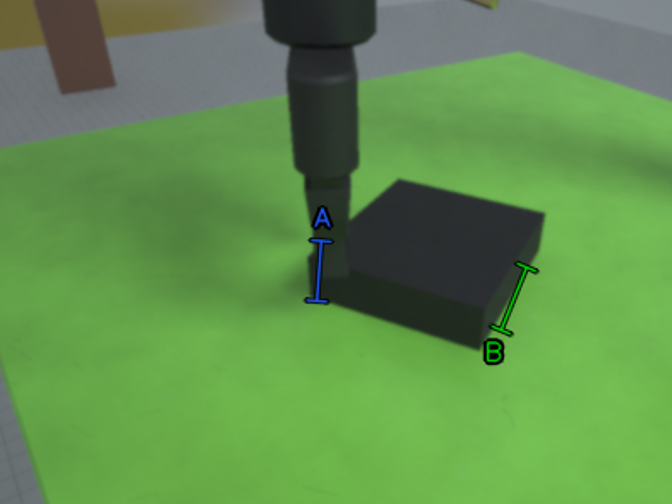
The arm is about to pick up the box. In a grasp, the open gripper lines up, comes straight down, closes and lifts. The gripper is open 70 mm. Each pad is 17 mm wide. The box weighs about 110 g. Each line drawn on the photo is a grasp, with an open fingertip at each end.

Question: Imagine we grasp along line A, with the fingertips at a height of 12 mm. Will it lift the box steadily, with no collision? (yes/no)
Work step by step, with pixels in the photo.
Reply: Open fingertips: [321, 241] and [316, 301]
Way in: clear.
The fingers overlap it by 19 mm from their tips.
They meet a corner or a slope.
That's too steep for friction to hold.
Answer: no
